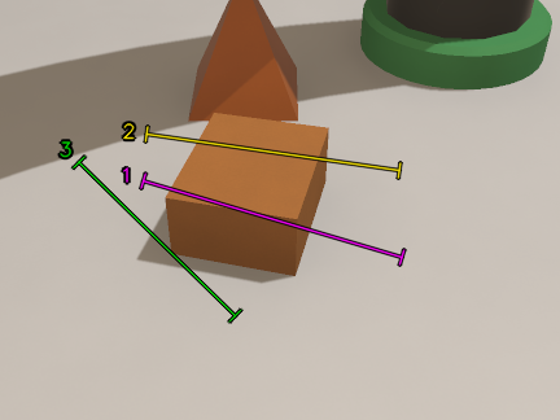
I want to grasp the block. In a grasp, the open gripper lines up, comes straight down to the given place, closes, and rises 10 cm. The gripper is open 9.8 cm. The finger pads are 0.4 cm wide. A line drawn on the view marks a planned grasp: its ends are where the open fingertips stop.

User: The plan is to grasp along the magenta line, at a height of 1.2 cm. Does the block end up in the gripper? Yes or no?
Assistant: Yes
